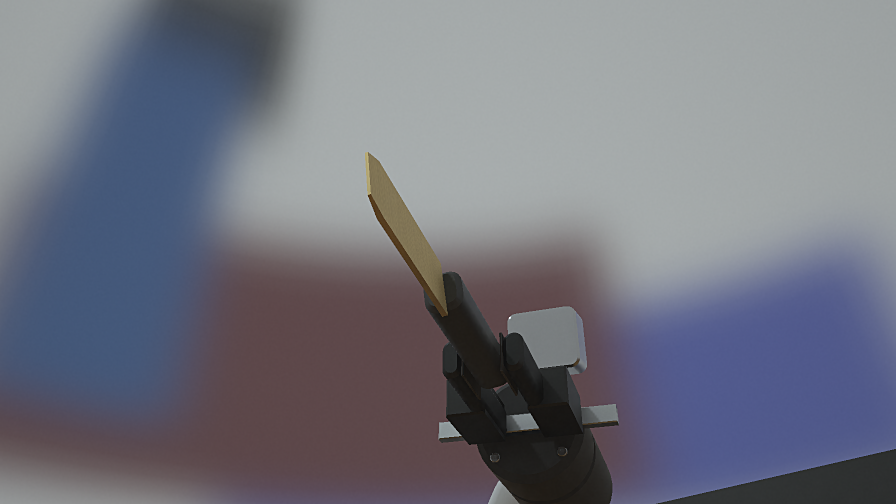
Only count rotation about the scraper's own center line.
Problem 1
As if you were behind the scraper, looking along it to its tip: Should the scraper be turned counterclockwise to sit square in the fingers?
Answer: yes
